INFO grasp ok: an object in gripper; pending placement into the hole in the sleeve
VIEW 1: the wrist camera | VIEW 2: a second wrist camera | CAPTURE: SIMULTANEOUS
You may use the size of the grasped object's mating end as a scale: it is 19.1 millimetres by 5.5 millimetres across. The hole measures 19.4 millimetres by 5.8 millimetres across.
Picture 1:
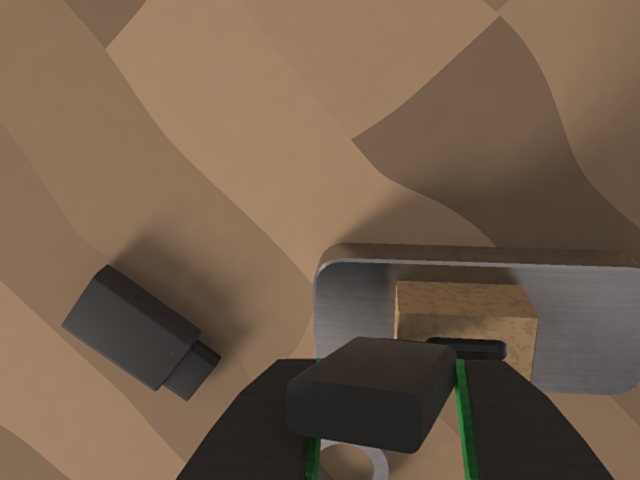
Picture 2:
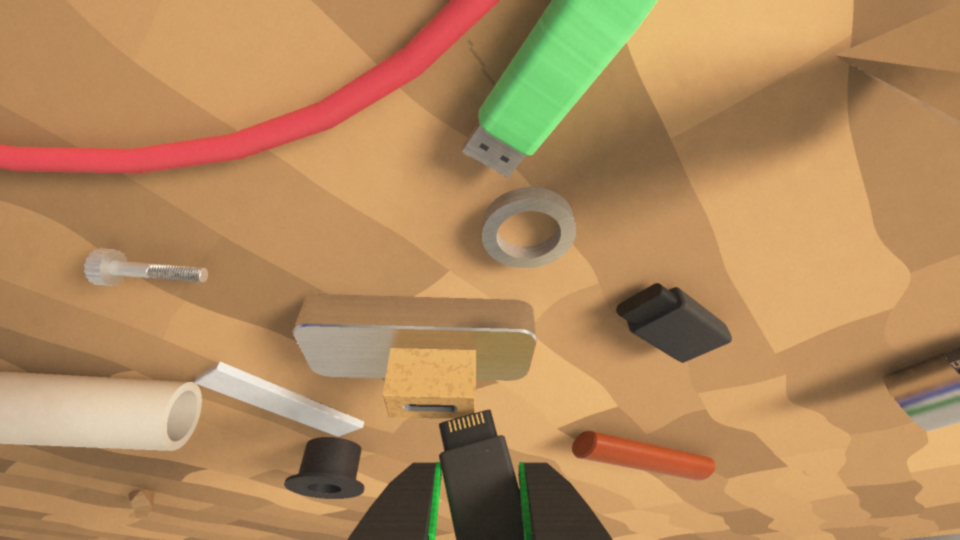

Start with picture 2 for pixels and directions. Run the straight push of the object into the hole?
Not yet. Tilt the object's back end 16° to the left and 14° nearer to the camera, pivoting on its leading end. Roll it 3° clockwise, as seen from its back end. Shift the object 12.4 mm to the left. Then slide it straight in.

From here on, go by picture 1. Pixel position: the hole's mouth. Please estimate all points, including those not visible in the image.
(465, 349)

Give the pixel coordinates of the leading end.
(412, 352)

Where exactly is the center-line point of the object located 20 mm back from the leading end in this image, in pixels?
(389, 375)

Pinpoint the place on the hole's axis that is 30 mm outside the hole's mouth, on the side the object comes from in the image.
(486, 428)

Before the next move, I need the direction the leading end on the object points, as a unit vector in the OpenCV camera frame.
[0.37, -0.05, 0.93]

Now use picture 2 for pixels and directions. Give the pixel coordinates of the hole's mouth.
(430, 408)

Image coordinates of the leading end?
(464, 416)

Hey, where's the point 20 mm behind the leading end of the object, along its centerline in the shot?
(479, 477)

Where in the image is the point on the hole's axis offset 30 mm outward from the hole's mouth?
(422, 501)

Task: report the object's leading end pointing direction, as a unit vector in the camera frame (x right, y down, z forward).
[-0.26, -0.86, 0.45]

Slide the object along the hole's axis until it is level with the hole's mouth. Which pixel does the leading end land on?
(465, 409)

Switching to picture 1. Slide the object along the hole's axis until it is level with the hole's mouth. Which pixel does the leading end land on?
(411, 346)

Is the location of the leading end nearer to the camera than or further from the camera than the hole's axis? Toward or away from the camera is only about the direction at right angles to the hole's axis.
nearer

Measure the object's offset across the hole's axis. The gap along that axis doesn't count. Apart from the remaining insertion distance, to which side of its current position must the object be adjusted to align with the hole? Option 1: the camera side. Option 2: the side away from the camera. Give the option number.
2
